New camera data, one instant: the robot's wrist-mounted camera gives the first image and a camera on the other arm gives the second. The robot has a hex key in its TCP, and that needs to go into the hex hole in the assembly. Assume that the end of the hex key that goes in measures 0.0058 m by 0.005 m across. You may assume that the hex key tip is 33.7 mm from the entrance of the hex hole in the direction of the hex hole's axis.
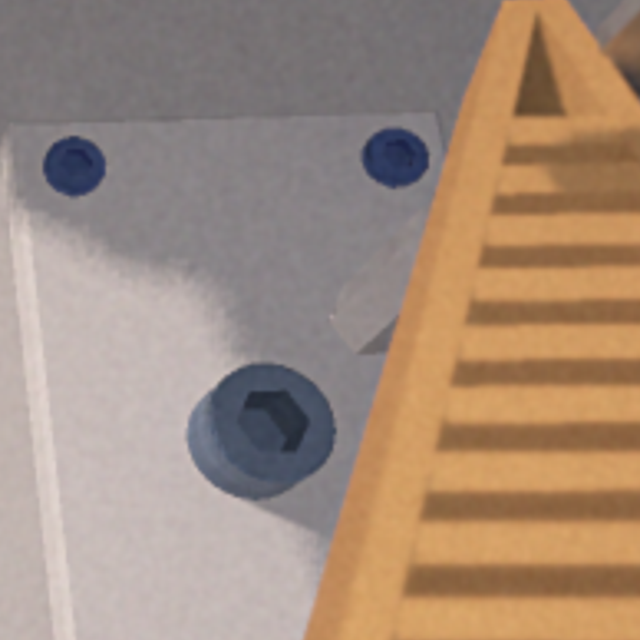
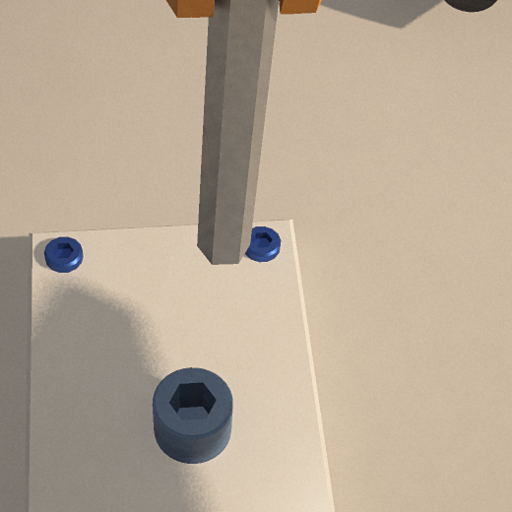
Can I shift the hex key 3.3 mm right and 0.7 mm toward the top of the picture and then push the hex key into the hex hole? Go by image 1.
Yes. It's already straight, so go ahead.
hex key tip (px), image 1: [369, 321]
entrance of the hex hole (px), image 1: [273, 421]
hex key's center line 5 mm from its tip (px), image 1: [392, 299]
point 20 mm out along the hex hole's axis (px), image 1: [350, 361]
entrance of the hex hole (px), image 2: [192, 401]
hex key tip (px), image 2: [223, 247]
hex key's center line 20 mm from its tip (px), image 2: [233, 125]
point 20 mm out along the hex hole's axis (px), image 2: [193, 321]
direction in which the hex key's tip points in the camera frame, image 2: [-0.03, 0.55, 0.84]
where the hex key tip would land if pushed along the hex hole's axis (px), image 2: [217, 394]
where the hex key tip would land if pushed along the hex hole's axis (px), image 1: [235, 430]
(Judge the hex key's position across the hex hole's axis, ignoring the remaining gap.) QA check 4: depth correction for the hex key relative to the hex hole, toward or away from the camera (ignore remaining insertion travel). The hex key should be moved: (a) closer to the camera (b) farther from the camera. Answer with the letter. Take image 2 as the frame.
a
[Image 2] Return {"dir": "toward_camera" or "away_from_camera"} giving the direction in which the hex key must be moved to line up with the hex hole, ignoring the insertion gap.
{"dir": "toward_camera"}
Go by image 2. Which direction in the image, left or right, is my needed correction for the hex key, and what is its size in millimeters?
Left, 3.3 mm
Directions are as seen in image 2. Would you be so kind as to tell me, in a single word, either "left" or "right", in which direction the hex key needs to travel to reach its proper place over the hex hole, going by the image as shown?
left
